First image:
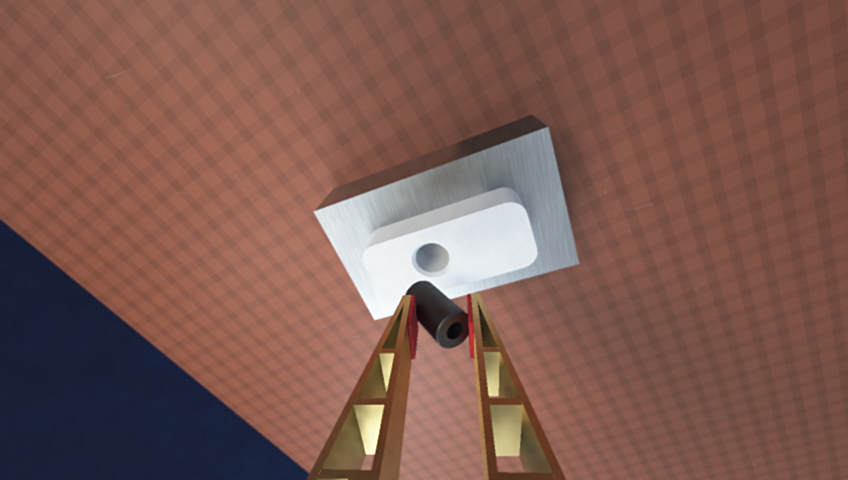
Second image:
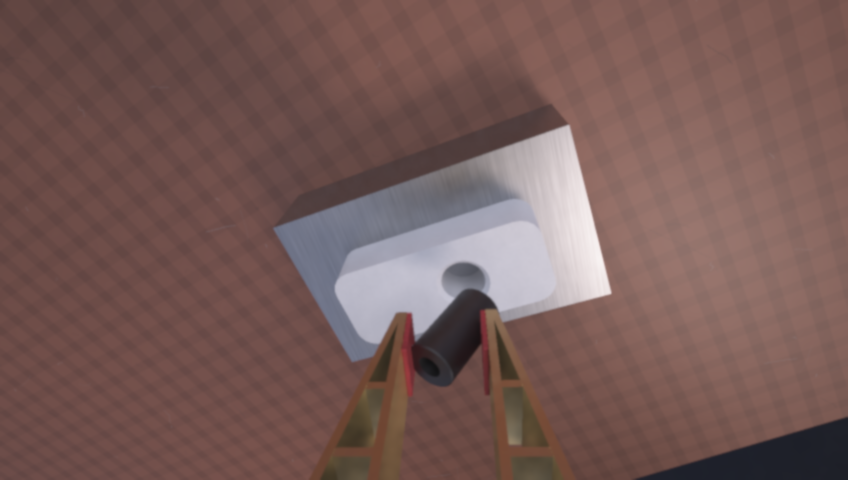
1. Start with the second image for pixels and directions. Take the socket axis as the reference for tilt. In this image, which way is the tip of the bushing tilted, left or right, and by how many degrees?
Right, 31.2 degrees
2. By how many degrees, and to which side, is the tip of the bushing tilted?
31.2° to the right
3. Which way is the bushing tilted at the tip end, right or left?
Right
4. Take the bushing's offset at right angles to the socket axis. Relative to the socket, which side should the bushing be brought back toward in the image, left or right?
Left
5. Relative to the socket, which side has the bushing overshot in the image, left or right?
Right
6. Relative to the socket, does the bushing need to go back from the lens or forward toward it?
Back from the lens, 5 mm.
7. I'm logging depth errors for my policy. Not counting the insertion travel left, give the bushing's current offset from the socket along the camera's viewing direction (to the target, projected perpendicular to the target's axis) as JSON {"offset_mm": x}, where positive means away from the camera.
{"offset_mm": -5}
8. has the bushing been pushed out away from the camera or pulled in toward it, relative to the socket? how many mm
pulled in toward the camera, 5 mm
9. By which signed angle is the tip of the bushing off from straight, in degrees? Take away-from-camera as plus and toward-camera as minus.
-5.1°
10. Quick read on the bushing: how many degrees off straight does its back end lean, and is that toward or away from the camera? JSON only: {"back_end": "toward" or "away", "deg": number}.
{"back_end": "away", "deg": 5.1}
